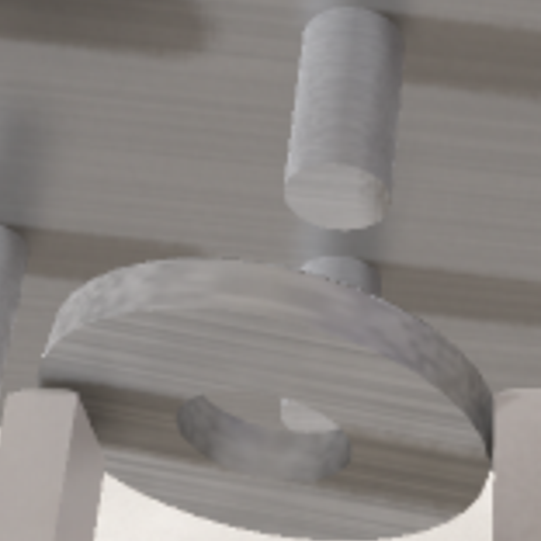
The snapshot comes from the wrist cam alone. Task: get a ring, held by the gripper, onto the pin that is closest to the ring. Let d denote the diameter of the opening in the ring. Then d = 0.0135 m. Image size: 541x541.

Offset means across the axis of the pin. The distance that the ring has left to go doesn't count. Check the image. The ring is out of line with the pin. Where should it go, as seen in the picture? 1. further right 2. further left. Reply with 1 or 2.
1
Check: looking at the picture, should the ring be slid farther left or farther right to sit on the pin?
Farther right
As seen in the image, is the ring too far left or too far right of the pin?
Too far left
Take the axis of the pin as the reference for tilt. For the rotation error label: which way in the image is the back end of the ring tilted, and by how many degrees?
Left, 6°
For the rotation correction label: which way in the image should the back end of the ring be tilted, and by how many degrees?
Right, 6°
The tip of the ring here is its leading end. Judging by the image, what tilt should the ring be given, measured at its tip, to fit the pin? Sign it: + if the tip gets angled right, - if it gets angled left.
-6°
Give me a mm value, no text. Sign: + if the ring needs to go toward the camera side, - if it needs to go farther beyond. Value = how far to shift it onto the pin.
-2.3
